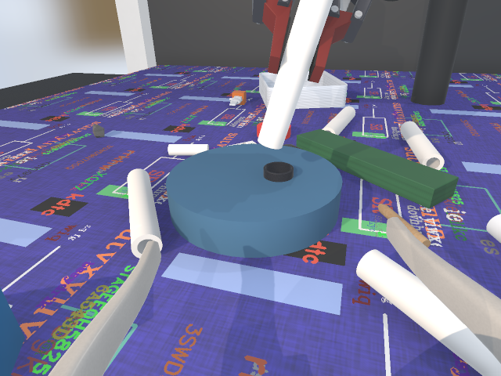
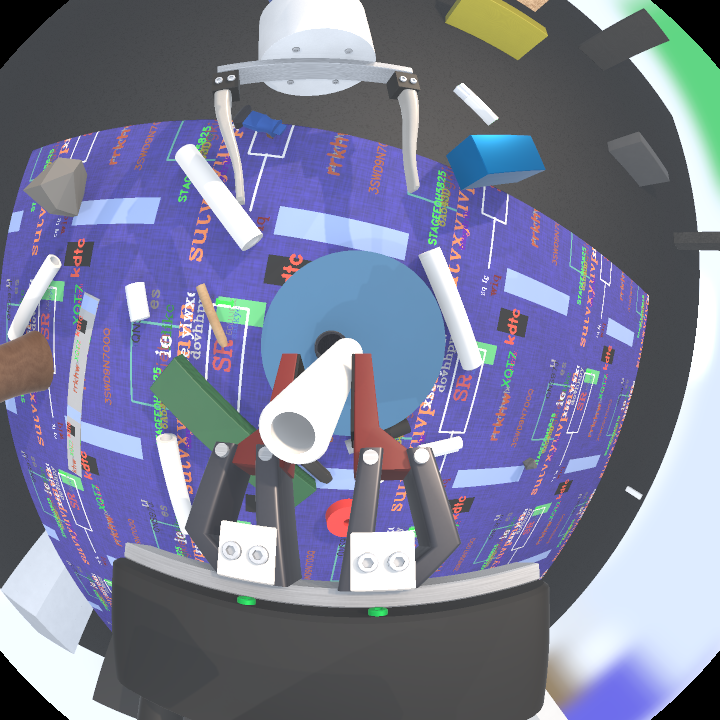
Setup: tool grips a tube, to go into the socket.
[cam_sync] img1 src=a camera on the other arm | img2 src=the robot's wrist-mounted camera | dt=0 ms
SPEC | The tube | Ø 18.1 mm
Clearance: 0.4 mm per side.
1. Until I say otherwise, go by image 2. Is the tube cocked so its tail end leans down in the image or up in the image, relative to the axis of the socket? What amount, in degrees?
down, 1 degree

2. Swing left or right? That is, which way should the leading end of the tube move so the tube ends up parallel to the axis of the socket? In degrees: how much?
left, 17 degrees

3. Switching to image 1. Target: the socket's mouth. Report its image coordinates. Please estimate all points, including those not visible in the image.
(278,167)

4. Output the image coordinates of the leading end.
(269,143)

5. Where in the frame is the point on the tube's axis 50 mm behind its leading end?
(293,72)

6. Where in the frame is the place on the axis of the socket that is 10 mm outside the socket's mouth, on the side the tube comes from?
(278,154)

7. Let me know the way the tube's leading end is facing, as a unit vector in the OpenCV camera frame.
[-0.27, 0.84, 0.47]

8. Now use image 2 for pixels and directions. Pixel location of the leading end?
(346,353)

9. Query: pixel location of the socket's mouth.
(332,348)

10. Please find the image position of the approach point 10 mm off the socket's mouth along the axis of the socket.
(334,351)

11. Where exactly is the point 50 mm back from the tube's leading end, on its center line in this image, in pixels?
(330,377)

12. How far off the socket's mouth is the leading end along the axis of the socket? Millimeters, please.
18.5 mm

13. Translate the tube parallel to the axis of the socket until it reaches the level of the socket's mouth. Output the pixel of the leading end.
(342,348)

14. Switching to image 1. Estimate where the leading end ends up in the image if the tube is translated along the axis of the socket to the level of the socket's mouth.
(269,167)
